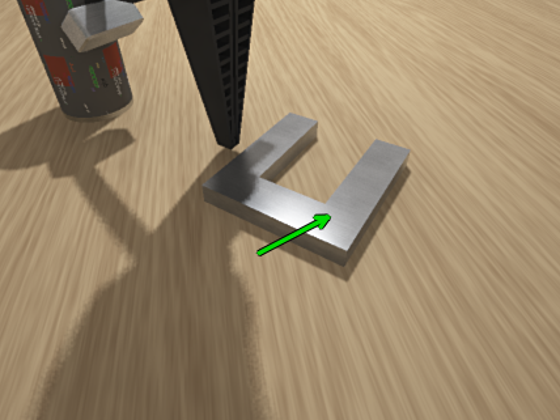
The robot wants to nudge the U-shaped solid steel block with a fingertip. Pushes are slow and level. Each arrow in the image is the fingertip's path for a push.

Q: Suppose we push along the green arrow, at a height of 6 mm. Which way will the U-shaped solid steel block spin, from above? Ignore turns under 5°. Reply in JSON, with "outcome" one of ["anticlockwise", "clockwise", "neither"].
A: {"outcome": "anticlockwise"}
